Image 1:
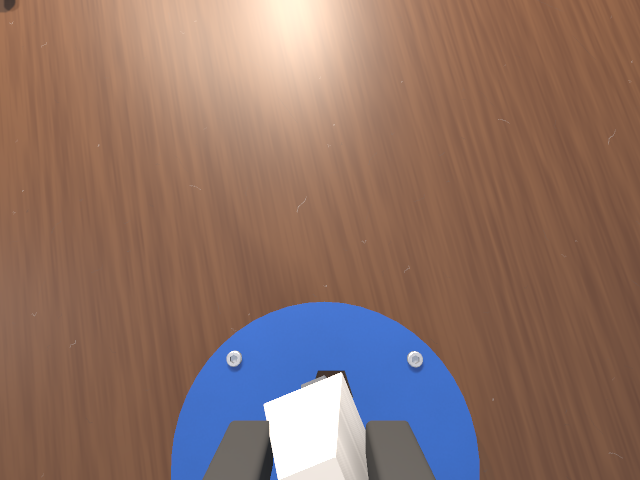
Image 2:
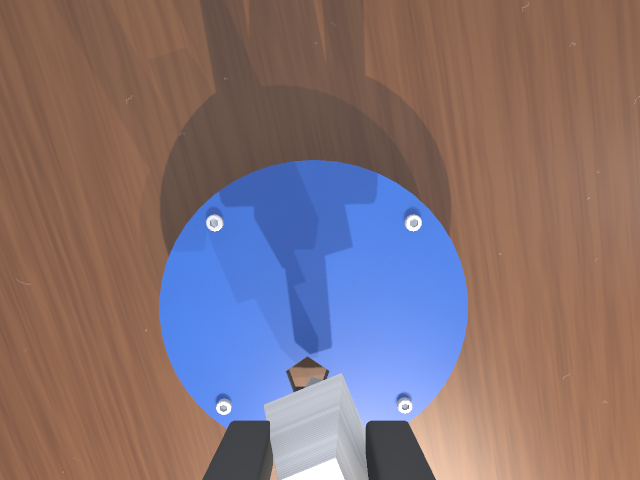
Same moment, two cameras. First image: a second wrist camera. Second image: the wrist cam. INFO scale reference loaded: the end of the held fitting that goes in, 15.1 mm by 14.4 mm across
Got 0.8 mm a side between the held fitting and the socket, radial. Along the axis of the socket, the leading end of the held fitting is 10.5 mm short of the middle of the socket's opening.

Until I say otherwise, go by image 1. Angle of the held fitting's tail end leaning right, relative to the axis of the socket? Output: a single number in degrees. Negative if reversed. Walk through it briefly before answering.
Tip at (319, 394)
30 mm back along its center line: (319, 443)
If it were straight, that would be at (317, 425)
The difference has a component of 1.3 px right
At about 3.5 px/mm, that's 1.3 / 3.5 = 0.4 mm
Its tail end leans asin(0.4 / 30) = 1° that way, so its tip points left
Final answer: 1
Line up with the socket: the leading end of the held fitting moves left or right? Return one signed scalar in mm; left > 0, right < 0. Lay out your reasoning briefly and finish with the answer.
Tip at (319, 394), socket at (331, 389)
Gap along the axis ≈ 10.5 mm
Pushed straight in, it lands at (319, 387)
Its miss has a component of 11.6 px left
Scale that way ≈ 2.47 px/mm
Offset = 11.6 / 2.47 = 4.7 mm
Final answer: -4.7
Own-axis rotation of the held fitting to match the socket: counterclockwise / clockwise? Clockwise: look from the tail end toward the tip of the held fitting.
clockwise
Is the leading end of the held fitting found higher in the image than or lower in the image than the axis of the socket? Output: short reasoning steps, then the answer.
Tip at (319, 394), socket at (331, 389)
Gap along the axis ≈ 10.5 mm
Pushed straight in, it lands at (319, 387)
Its miss has a component of 2.5 px toward the top of the picture
Scale that way ≈ 2.61 px/mm
Offset = 2.5 / 2.61 = 1.0 mm
Final answer: higher
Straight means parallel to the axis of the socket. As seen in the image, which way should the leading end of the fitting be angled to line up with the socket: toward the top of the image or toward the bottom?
bottom
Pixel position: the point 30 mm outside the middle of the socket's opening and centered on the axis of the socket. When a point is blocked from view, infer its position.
(333, 416)
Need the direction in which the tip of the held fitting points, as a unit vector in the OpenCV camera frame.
[0.00, 0.00, 1.00]
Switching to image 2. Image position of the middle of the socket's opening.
(307, 377)
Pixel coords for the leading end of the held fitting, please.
(319, 395)
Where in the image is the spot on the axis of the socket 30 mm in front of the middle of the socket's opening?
(305, 431)
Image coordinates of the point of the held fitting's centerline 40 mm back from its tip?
(319, 467)
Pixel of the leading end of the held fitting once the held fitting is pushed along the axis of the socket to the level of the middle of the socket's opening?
(319, 379)
